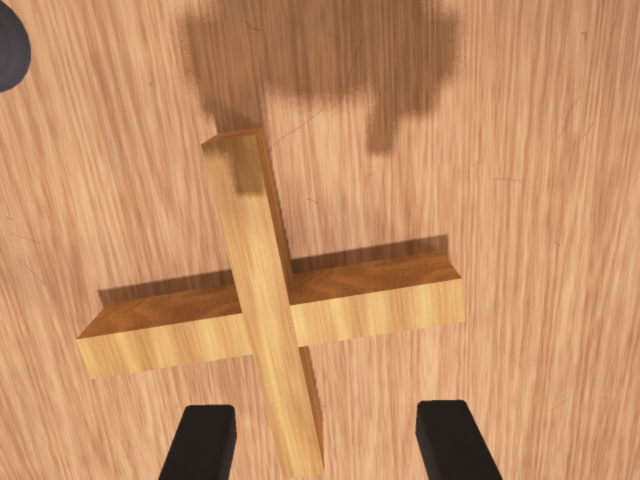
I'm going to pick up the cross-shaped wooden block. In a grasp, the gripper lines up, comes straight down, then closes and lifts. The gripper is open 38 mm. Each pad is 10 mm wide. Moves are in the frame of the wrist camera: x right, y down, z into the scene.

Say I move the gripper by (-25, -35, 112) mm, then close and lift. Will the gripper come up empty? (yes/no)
no

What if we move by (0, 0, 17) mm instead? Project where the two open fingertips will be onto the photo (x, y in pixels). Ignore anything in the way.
(249, 392) and (400, 389)

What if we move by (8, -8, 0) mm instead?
(275, 381) and (452, 378)

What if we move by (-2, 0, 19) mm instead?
(241, 389) and (390, 386)

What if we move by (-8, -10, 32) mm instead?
(229, 339) and (363, 337)

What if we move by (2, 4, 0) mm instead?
(247, 434) and (424, 431)

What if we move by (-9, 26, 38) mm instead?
(230, 457) and (358, 454)

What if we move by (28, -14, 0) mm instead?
(366, 352) and (542, 349)

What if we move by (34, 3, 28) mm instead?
(380, 391) and (518, 389)
